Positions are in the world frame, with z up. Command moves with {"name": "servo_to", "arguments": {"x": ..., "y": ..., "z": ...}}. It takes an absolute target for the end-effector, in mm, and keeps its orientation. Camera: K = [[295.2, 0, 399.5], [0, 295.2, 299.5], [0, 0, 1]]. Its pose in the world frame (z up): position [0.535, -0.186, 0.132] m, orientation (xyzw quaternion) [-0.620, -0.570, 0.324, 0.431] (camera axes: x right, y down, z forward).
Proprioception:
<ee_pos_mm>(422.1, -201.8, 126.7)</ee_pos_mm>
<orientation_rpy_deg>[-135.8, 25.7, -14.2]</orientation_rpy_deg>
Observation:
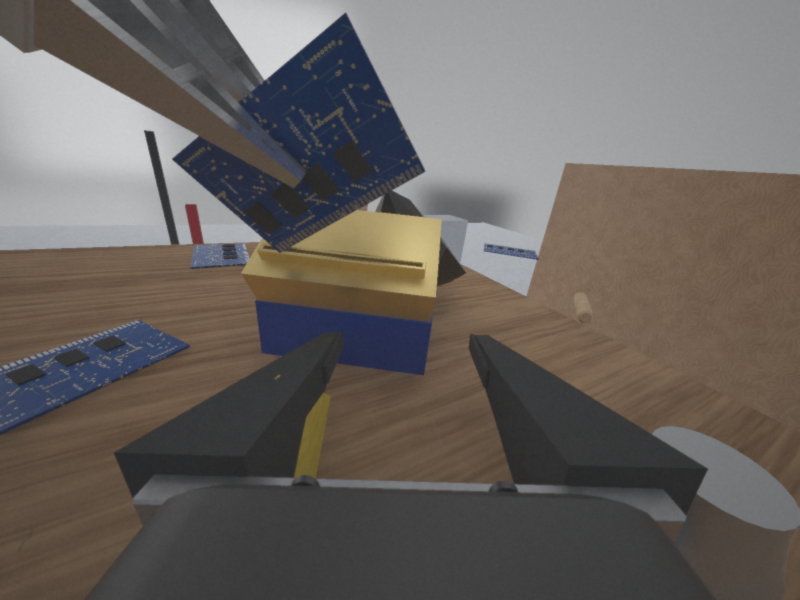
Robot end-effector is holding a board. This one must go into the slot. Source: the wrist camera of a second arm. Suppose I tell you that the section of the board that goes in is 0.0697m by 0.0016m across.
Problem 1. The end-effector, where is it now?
(422.1, -201.8, 126.7)

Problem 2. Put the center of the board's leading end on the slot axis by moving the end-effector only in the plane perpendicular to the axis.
{"name": "servo_to", "arguments": {"x": 425.4, "y": -205.6, "z": 124.4}}

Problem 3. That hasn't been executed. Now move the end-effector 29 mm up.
{"name": "servo_to", "arguments": {"x": 422.1, "y": -201.8, "z": 155.7}}

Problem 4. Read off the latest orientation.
[-135.8, 25.7, -14.2]
